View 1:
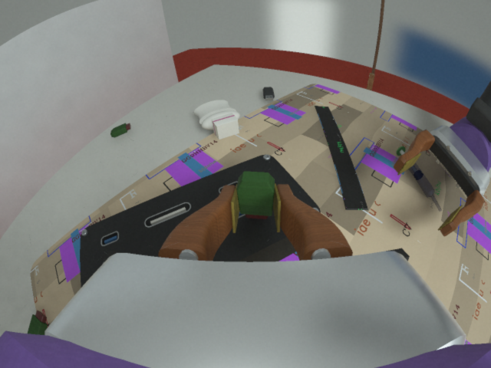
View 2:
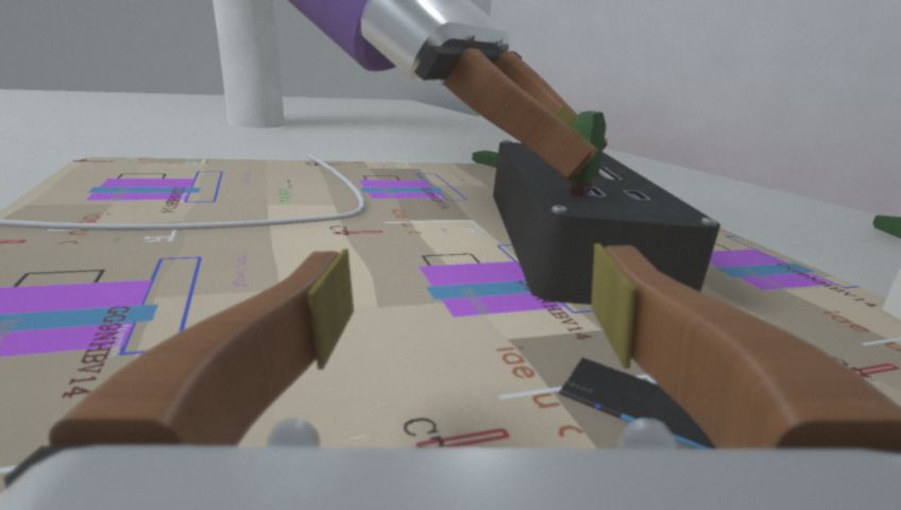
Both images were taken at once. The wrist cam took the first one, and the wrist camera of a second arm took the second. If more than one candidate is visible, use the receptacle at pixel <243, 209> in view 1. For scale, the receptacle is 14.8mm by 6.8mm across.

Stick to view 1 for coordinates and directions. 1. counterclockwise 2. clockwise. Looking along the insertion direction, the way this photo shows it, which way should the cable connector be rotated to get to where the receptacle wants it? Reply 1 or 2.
1
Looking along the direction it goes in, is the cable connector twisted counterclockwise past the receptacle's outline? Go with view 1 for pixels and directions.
No.
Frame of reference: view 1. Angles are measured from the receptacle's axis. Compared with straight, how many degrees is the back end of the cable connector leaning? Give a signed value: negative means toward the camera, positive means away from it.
-2°
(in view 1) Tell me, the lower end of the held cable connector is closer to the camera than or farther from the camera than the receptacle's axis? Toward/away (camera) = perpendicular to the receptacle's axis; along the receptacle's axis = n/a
Closer
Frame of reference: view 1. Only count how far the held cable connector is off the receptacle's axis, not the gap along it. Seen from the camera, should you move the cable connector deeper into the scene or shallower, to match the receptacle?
Deeper
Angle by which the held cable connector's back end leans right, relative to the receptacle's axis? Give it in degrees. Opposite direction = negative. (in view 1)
1
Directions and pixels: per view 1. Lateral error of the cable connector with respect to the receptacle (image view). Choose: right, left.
Right
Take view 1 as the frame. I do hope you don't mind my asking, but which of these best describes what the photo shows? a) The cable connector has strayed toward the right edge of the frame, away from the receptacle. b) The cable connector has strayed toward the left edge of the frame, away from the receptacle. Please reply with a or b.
a
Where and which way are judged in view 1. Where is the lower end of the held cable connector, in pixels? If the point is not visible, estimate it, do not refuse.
(256, 214)
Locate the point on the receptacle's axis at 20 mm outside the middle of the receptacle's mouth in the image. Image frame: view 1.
(240, 189)
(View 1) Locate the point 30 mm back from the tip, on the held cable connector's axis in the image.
(255, 184)
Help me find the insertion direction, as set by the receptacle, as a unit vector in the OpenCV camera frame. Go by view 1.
[0.07, 0.67, 0.74]
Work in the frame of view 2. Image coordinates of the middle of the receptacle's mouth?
(592, 191)
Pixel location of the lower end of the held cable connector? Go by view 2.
(580, 192)
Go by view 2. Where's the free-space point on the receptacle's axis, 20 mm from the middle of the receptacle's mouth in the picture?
(601, 149)
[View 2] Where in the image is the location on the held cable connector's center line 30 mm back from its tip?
(589, 126)
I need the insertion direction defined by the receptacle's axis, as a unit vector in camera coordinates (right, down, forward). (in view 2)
[-0.09, 0.93, 0.36]
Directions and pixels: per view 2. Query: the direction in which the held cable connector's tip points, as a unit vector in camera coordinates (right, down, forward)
[-0.04, 0.93, 0.35]
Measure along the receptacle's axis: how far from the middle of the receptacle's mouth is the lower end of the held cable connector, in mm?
0.3 mm
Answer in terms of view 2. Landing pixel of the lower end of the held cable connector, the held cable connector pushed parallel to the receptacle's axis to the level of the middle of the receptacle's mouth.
(580, 193)
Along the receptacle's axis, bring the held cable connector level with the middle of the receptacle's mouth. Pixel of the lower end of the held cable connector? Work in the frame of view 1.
(256, 214)
